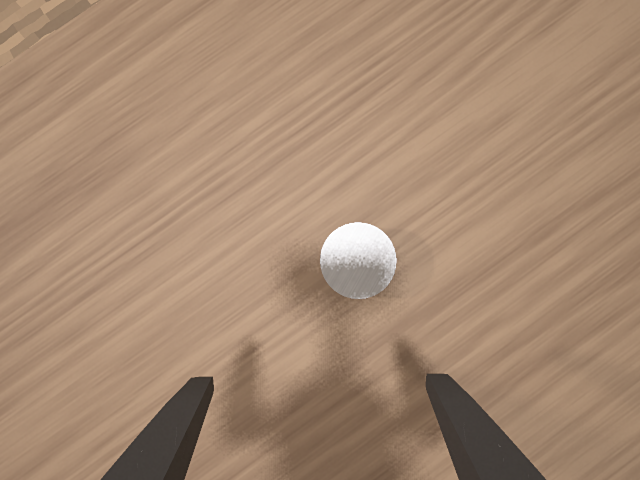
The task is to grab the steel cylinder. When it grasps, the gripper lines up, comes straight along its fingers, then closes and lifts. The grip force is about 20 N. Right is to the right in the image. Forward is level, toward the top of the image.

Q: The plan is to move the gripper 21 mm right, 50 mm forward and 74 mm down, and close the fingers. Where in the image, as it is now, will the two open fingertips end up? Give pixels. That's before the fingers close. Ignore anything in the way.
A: (285, 254) and (425, 252)

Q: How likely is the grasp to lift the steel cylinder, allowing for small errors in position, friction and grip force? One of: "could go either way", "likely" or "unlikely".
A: likely

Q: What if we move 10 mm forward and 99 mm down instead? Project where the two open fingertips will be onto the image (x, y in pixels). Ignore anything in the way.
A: (255, 317) and (382, 315)

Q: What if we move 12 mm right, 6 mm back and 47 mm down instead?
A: (262, 365) and (423, 362)

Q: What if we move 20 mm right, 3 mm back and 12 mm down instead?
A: (269, 380) and (466, 377)

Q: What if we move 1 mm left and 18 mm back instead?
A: (209, 429) and (423, 426)

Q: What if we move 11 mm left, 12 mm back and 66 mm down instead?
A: (225, 367) and (373, 364)

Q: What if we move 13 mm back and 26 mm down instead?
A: (228, 392) and (410, 390)

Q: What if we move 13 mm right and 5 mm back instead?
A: (246, 395) and (459, 392)
